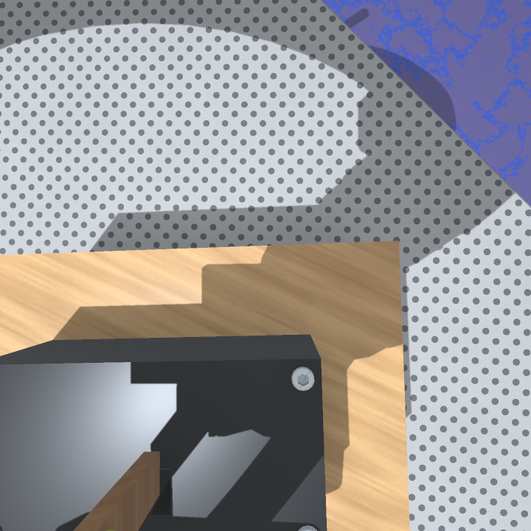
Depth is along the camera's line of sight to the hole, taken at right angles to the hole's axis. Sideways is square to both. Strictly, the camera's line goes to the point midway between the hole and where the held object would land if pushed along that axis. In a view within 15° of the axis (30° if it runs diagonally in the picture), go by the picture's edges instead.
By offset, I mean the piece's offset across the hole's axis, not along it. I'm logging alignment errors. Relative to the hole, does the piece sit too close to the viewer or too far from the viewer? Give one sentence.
It sits too close to the viewer.
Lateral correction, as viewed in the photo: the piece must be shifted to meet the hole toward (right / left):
Right
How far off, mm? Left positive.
5.1 mm
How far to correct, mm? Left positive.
-5.1 mm
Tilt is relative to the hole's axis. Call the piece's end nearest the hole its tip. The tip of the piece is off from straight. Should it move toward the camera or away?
toward
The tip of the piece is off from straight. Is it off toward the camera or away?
away
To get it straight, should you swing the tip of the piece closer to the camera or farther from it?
closer
